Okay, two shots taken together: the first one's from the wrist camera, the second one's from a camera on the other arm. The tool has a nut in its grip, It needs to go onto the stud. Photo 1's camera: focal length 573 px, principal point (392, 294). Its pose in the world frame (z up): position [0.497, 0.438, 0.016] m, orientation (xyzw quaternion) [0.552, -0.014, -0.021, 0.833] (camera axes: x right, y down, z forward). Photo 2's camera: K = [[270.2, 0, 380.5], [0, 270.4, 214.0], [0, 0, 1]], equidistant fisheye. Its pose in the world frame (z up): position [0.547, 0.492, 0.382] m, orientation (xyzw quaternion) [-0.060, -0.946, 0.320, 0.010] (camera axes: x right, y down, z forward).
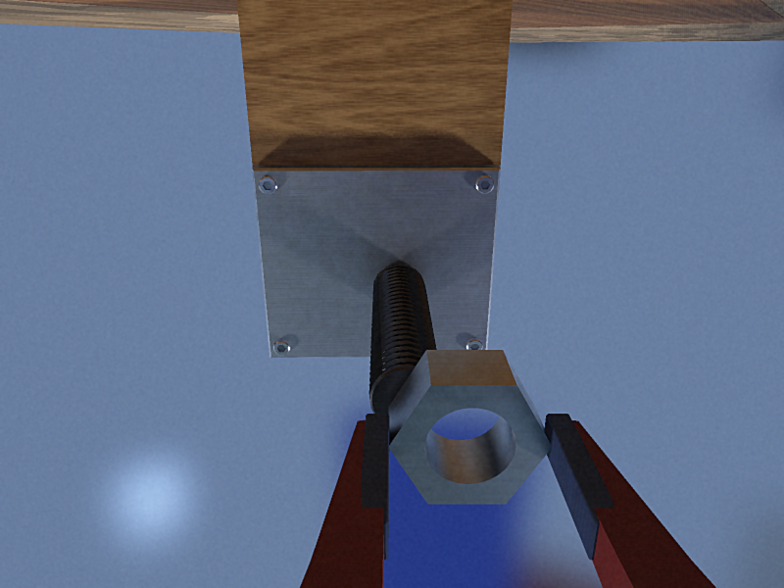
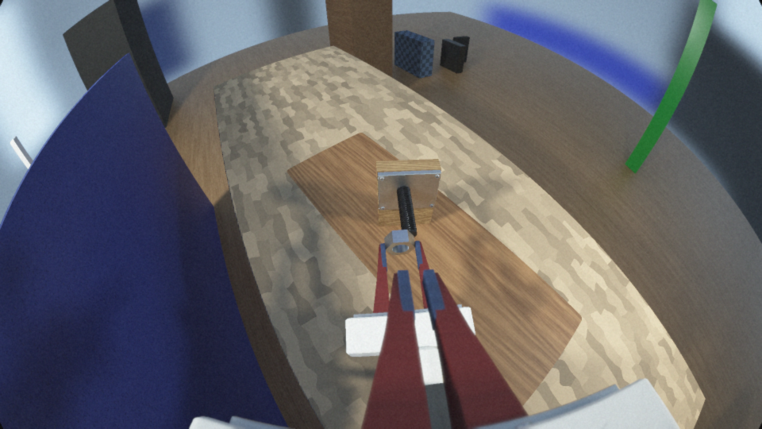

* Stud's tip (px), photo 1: (407, 400)
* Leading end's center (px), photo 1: (461, 406)
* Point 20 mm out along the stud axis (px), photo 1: (410, 450)
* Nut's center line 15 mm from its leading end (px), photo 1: (469, 441)
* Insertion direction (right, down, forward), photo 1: [-0.01, -0.39, 0.92]
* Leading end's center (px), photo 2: (399, 236)
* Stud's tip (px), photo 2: (409, 234)
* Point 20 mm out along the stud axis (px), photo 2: (411, 248)
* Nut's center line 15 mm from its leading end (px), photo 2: (400, 247)
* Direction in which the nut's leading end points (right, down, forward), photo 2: [-0.07, -0.81, 0.58]
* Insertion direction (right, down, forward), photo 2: [-0.06, -0.79, 0.61]
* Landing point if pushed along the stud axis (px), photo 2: (398, 235)
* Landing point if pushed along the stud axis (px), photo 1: (460, 401)

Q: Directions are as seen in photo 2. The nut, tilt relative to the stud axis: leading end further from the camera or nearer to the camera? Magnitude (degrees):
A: Nearer, 2°

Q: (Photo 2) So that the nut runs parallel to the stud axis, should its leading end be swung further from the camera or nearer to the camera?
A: Further

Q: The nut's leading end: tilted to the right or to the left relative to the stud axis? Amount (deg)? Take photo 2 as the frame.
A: Left, 1°

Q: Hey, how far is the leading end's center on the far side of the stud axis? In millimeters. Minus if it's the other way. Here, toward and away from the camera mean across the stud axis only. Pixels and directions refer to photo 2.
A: -2

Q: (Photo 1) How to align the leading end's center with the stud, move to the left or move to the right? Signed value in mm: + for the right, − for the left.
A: -13

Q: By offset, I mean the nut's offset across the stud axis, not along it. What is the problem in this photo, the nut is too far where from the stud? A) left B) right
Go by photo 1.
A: B

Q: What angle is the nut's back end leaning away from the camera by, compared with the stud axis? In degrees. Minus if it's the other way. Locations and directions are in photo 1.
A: -2

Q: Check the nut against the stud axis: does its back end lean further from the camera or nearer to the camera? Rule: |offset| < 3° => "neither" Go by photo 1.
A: neither
